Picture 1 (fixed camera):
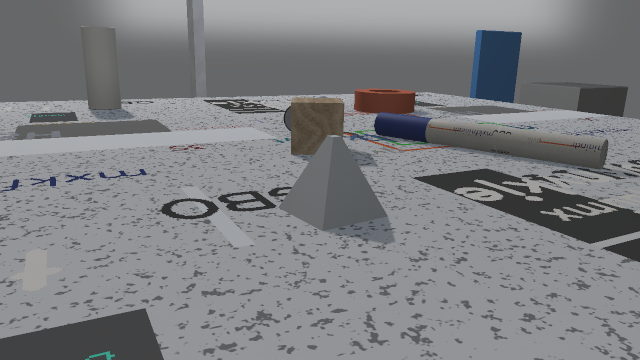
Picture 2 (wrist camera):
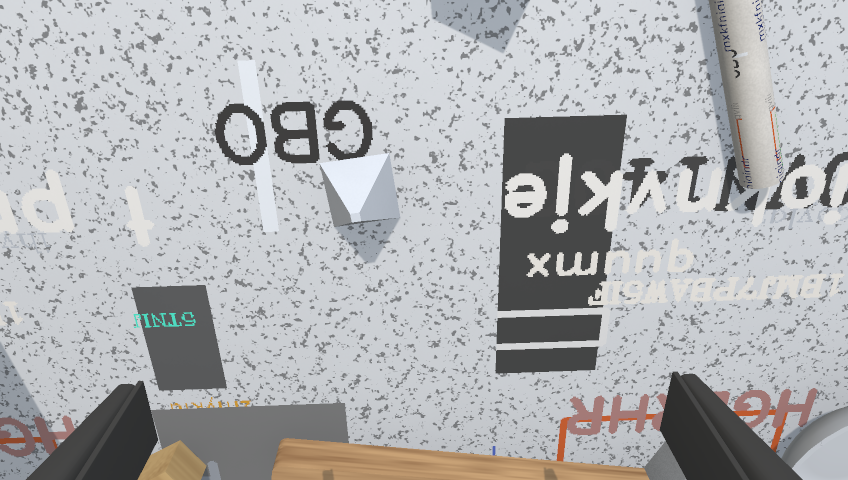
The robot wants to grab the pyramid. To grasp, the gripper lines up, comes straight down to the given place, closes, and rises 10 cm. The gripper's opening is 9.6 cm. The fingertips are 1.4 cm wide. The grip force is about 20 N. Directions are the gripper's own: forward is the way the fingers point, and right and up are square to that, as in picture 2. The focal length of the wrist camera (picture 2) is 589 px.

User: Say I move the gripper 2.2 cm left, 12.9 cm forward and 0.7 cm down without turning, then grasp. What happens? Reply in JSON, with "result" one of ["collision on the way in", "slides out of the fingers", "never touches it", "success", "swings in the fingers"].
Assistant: {"result": "success"}

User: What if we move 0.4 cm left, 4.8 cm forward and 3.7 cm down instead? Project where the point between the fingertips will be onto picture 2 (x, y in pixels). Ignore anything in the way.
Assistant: (397, 392)

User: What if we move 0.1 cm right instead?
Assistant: (416, 407)
